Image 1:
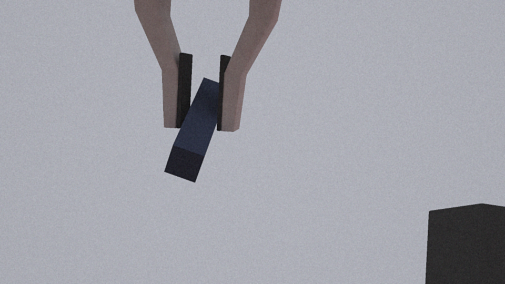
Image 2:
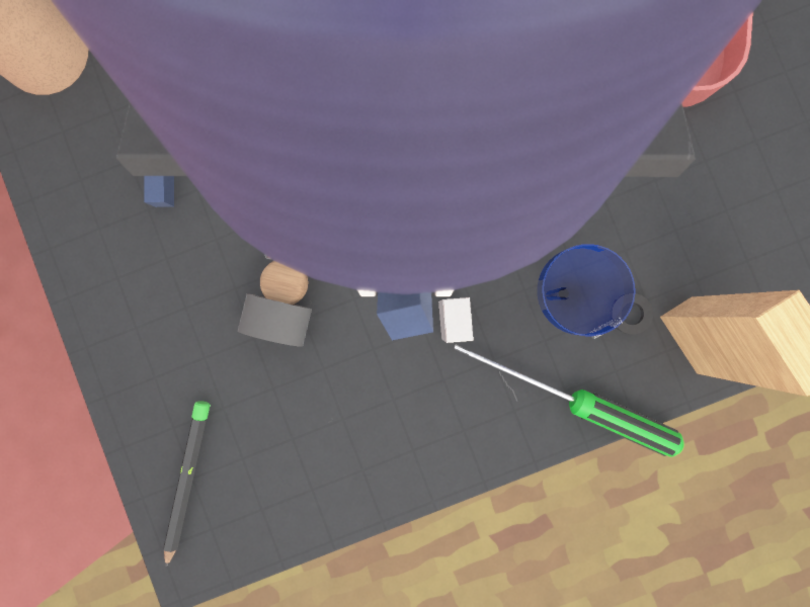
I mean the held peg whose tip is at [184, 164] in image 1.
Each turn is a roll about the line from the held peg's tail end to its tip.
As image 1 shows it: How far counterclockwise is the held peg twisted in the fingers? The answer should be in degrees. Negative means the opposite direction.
-18
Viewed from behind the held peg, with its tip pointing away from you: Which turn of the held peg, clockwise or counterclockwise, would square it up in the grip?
Clockwise
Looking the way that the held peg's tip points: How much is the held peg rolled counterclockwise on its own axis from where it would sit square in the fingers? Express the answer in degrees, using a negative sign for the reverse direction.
+18
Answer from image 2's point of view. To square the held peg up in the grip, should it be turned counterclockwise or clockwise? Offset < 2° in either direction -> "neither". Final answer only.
Clockwise
